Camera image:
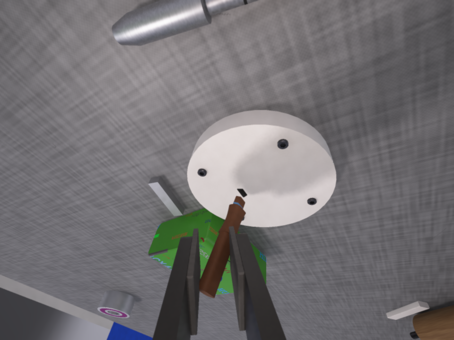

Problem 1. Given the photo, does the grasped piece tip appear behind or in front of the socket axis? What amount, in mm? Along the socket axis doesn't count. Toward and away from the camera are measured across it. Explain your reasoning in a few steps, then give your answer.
Leading end at x=241, y=199, socket at x=242, y=192
Gap along the axis ≈ 6.0 mm
Pushed straight in, it lands at x=242, y=191
Its miss has a component of 1.5 px toward the viewer
Scale that way ≈ 1.21 px/mm
Offset = 1.5 / 1.21 = 1.2 mm
Answer: in front, 1.2 mm
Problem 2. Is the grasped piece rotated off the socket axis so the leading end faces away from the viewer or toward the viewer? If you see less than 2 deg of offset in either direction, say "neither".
toward
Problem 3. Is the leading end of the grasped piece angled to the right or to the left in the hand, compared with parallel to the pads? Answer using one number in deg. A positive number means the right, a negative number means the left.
25
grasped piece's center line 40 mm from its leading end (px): x=212, y=276
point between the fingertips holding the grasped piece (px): x=214, y=248
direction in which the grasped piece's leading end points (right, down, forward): [0.35, -0.73, 0.59]
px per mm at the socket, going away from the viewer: 1.2
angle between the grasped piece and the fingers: 47 deg
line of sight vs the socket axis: 49 deg
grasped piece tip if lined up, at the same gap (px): x=241, y=201
